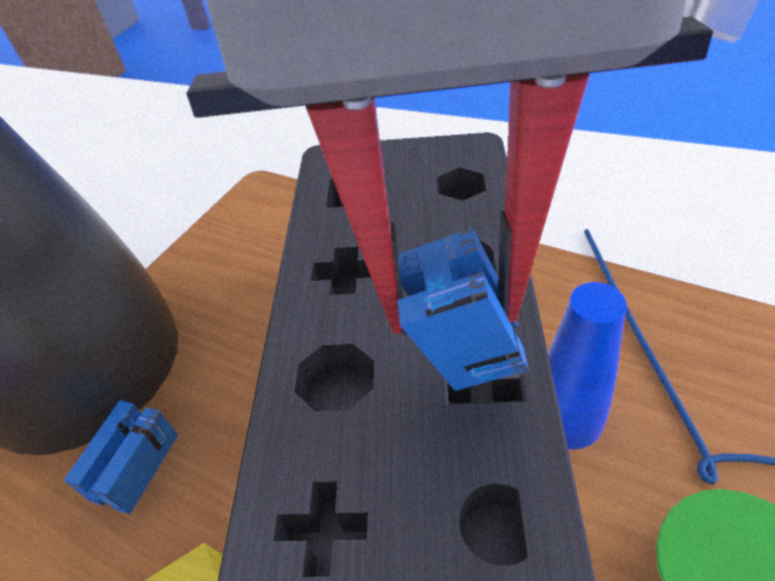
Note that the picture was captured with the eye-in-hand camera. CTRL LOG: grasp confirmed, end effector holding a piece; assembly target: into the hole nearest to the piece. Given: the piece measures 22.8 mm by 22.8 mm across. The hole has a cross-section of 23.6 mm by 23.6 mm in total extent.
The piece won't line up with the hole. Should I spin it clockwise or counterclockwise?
Spin it 4° clockwise.
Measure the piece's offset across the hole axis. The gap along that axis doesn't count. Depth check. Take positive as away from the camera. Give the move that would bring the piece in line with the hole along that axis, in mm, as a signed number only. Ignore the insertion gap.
+2.6
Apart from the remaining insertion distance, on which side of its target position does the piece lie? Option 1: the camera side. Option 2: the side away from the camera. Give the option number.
1
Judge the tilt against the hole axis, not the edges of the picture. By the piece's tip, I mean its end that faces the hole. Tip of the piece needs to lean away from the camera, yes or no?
No
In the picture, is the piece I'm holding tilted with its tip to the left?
No
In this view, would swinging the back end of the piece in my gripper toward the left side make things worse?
Yes
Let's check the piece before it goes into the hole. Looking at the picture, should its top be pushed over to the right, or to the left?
Right
